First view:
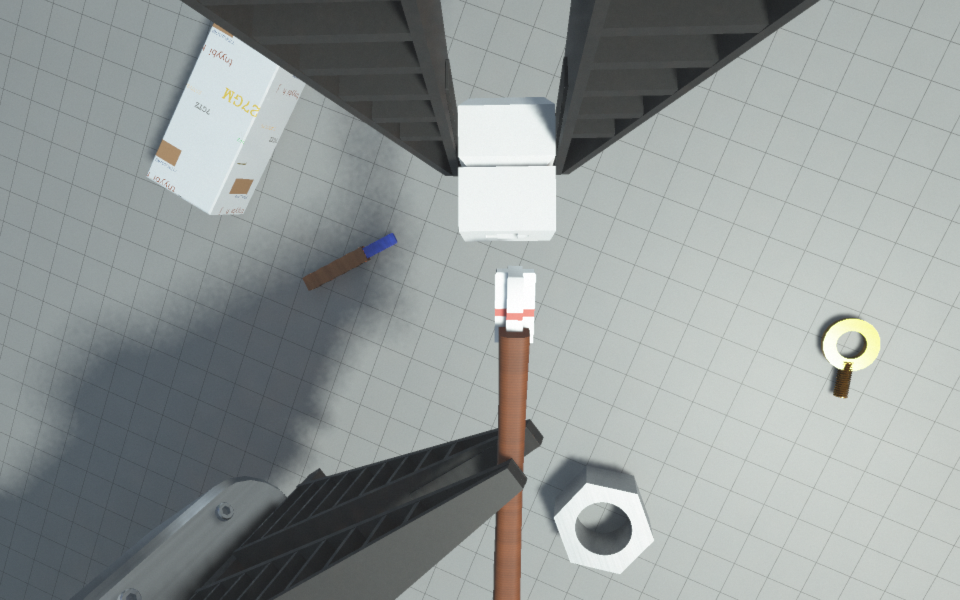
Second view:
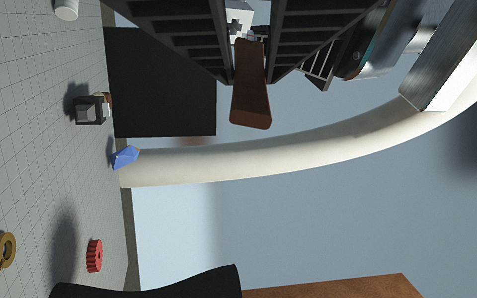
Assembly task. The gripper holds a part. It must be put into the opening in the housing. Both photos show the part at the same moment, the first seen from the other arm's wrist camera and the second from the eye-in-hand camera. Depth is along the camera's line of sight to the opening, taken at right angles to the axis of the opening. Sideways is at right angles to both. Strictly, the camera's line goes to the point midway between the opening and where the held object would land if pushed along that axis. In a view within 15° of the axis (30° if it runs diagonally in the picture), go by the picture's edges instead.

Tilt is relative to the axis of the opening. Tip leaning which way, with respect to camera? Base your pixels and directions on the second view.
Away from the camera.

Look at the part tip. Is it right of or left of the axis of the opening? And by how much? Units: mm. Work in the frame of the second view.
Right, 3.0 mm

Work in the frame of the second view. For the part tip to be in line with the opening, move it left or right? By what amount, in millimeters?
Left, 3.0 mm

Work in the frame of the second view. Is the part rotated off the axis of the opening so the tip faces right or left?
Right

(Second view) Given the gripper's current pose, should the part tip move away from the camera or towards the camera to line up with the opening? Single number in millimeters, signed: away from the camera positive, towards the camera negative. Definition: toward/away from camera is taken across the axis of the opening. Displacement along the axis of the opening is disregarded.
-5.0

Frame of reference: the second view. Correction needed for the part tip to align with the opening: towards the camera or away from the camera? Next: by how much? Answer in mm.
Towards, 5.0 mm

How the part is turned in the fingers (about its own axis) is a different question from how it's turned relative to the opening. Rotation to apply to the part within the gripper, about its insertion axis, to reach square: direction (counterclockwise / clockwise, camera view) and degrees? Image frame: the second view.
counterclockwise, 15°

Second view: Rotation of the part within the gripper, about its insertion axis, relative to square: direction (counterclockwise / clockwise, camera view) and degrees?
clockwise, 15°
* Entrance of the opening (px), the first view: [507, 236]
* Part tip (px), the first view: [515, 270]
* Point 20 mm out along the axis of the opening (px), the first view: [508, 342]
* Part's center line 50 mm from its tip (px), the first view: [508, 508]
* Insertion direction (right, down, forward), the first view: [-0.01, -1.00, 0.02]
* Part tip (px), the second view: [248, 37]
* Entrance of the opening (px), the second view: [234, 27]
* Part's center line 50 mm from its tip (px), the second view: [249, 88]
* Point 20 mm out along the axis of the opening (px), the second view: [247, 46]
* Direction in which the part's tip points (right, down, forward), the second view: [0.02, -0.64, 0.77]
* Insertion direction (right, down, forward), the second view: [-0.30, -0.68, 0.67]
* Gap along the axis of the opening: 6.8 mm
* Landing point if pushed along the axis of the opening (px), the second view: [244, 30]
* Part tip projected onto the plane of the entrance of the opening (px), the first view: [515, 232]
